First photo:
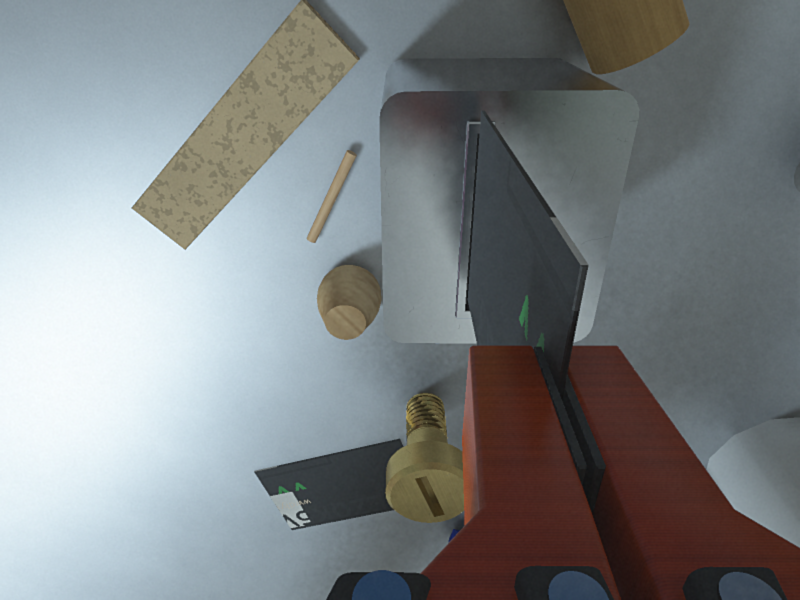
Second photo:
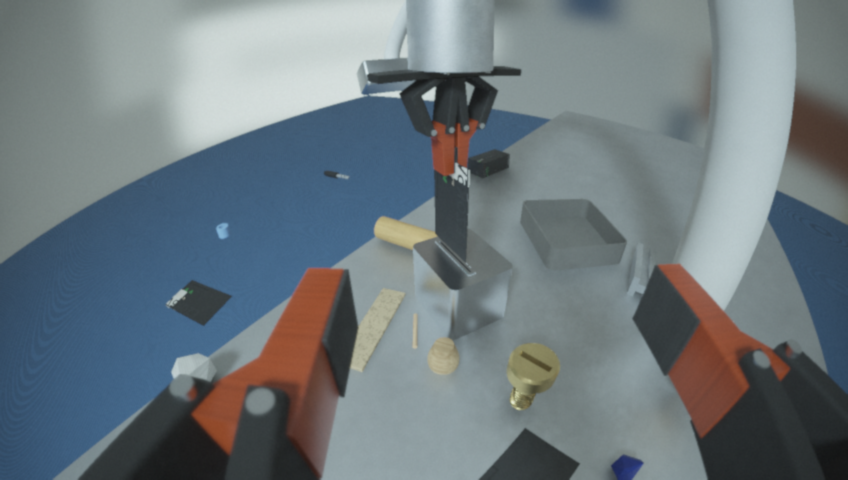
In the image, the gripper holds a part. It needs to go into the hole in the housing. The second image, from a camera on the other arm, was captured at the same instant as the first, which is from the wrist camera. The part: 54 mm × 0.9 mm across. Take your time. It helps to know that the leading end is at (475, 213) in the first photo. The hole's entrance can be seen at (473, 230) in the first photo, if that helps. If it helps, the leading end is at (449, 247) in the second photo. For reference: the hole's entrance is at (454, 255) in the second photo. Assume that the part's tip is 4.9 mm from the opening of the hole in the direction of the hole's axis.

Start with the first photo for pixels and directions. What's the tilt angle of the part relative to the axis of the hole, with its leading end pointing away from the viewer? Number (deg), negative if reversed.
1

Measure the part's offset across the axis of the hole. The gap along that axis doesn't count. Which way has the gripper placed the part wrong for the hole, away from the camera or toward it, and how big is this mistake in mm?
Toward the camera, 7.0 mm.

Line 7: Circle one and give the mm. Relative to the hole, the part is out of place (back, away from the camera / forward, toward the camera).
Forward, toward the camera, 7.0 mm
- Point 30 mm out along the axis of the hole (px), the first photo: (488, 281)
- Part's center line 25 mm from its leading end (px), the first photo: (487, 252)
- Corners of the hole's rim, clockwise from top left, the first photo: (477, 135), (484, 135), (470, 310), (464, 310)
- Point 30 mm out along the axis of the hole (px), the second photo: (455, 227)
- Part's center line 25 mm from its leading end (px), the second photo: (450, 224)
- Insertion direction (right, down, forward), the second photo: [0.02, 0.83, 0.56]
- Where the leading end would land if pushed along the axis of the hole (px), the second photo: (449, 251)
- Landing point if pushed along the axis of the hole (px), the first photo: (473, 207)

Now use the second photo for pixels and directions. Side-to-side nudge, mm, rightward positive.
4.4 mm

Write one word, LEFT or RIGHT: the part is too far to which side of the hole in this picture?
LEFT
